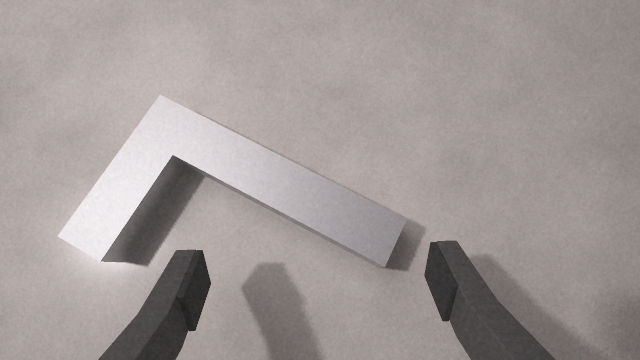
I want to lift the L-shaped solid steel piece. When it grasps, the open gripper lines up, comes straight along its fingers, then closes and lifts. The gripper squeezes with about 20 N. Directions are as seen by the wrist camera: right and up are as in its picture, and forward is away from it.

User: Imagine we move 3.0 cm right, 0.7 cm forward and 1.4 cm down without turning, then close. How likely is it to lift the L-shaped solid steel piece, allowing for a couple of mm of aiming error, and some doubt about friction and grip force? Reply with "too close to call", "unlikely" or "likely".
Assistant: unlikely

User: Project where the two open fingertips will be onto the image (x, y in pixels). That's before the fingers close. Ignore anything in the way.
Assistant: (283, 295) and (492, 287)
